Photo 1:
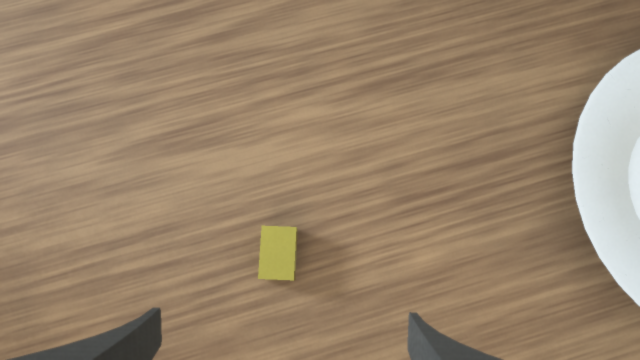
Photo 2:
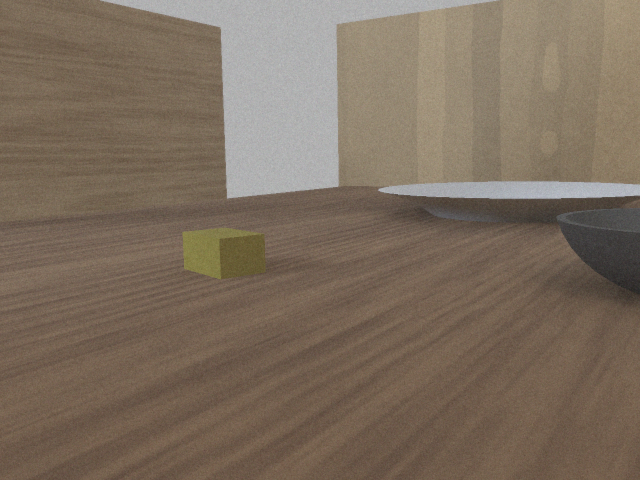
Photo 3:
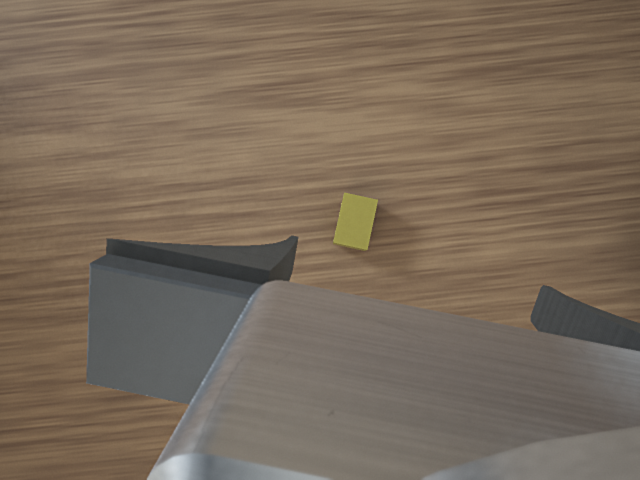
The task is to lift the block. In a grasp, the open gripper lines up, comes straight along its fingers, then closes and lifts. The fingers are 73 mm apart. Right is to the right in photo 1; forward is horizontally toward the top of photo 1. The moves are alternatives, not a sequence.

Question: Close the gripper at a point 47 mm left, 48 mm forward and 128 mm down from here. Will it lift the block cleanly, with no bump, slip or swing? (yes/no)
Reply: no

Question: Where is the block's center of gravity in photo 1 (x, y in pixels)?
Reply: (278, 253)

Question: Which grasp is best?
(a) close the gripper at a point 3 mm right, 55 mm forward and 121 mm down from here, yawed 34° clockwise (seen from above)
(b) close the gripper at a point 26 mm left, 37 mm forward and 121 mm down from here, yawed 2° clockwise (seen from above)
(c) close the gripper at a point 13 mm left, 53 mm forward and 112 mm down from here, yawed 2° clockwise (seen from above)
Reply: (b)

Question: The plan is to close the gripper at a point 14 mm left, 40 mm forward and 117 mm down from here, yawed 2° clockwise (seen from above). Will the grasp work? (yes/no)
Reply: yes

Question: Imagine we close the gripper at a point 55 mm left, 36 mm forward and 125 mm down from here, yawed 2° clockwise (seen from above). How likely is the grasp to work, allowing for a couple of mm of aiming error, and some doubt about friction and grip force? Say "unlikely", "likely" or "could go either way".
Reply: unlikely

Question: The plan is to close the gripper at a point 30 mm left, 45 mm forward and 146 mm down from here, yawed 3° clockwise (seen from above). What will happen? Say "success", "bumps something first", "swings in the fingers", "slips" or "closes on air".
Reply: bumps something first
